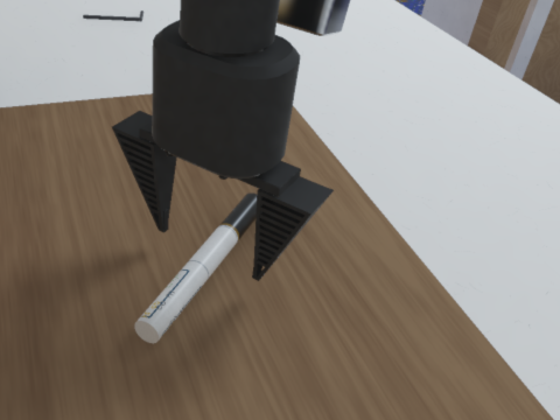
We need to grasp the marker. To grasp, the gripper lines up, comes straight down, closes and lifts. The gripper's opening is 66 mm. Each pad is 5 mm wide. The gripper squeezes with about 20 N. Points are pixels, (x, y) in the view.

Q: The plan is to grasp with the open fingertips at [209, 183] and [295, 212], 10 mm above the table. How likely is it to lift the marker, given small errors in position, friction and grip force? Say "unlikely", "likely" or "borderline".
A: borderline
